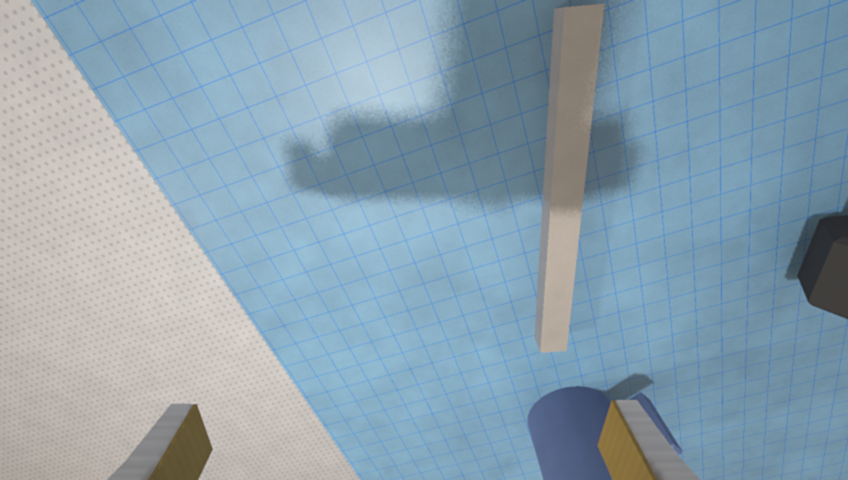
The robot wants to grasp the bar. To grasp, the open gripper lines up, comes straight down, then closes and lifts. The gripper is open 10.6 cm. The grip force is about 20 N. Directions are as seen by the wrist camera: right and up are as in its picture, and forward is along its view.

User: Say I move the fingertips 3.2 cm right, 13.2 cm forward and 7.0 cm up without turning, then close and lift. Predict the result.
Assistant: A finger hits the bar on the way in.
